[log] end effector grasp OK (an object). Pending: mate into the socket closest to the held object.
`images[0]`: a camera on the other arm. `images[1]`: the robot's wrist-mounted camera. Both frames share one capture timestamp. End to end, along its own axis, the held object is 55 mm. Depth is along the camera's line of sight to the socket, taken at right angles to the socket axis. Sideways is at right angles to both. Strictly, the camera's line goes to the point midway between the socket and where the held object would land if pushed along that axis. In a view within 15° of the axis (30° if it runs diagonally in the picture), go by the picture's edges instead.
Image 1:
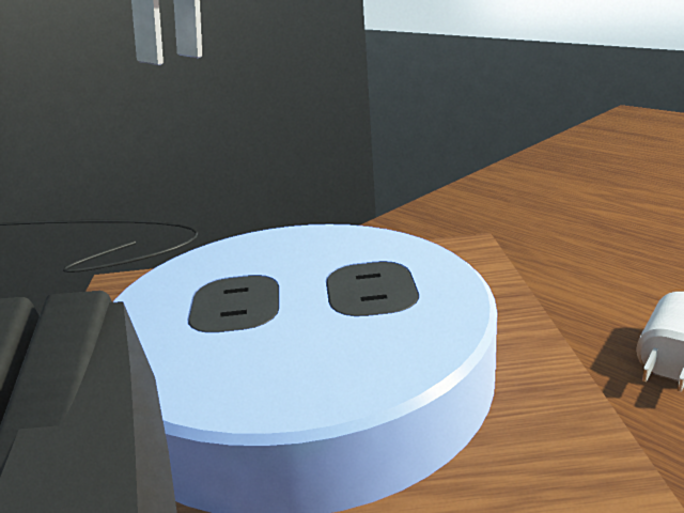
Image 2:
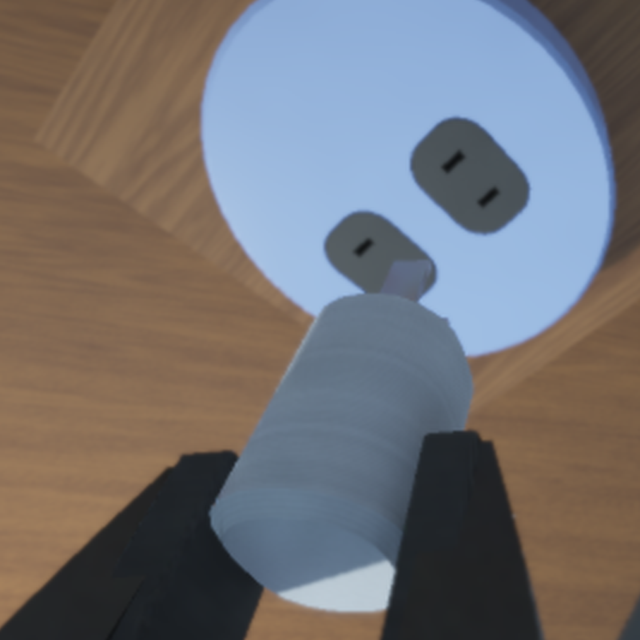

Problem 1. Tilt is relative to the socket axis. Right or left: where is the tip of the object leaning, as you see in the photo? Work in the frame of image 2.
right
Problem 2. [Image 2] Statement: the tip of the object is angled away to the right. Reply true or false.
true
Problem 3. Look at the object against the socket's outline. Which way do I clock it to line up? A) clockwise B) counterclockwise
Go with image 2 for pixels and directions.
B
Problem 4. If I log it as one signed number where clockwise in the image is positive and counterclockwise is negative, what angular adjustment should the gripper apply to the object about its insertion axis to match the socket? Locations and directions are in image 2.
-35°
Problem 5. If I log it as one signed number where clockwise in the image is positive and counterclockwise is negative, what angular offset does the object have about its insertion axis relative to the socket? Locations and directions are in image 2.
35°
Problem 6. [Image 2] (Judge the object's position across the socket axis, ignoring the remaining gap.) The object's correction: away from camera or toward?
Away from the camera.
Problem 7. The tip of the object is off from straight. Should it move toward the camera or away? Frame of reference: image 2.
away
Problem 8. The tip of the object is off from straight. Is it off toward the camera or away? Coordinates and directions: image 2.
toward
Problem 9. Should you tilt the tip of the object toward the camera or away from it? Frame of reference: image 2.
away
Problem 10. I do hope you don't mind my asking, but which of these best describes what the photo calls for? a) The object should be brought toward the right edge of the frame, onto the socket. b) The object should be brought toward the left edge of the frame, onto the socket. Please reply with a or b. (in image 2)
a
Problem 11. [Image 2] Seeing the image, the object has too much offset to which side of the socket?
The left
